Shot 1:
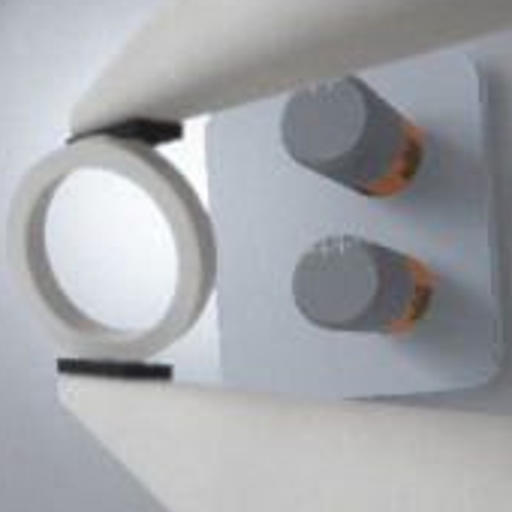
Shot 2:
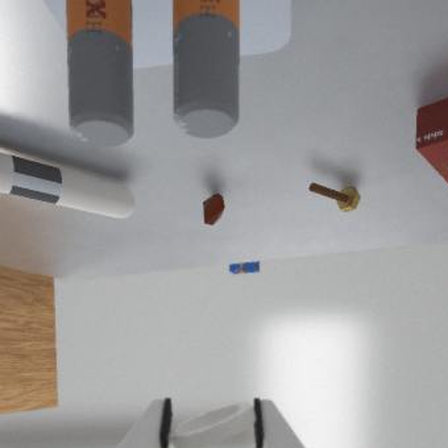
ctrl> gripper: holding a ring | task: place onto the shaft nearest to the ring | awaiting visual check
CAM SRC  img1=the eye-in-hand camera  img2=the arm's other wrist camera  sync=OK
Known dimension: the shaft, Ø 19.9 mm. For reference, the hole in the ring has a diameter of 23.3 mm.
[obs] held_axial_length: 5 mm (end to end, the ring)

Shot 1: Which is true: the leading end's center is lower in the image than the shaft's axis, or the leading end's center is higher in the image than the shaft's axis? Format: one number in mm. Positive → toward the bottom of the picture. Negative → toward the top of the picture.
+1.1
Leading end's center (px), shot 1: [116, 248]
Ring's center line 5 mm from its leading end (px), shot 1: [97, 258]
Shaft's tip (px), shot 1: [336, 282]

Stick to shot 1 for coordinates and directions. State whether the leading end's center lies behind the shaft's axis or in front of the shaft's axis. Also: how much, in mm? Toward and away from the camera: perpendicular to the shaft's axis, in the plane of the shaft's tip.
4.3 mm behind

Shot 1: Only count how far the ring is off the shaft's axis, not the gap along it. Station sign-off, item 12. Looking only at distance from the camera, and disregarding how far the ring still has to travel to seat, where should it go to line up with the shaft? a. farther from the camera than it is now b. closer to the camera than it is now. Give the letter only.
b

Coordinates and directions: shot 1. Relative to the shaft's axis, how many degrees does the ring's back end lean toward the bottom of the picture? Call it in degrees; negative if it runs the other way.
+20.9

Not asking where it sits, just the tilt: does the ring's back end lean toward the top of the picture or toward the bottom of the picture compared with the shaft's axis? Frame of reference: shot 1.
Down
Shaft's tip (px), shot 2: [206, 124]
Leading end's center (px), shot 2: [208, 418]
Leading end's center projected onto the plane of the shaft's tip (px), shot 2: [207, 132]
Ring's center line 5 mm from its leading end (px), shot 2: [213, 432]
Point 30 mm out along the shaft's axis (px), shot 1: [290, 273]
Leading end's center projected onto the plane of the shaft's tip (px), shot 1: [315, 284]

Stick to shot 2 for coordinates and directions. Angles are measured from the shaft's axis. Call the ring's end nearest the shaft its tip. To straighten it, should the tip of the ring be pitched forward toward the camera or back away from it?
The tip should be pitched back away from the camera.

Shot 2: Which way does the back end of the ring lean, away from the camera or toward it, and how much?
Away from the camera, 3.6 degrees.

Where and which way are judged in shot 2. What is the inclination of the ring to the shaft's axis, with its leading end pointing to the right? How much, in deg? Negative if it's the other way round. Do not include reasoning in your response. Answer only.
-20.6

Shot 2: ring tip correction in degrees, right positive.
20.6
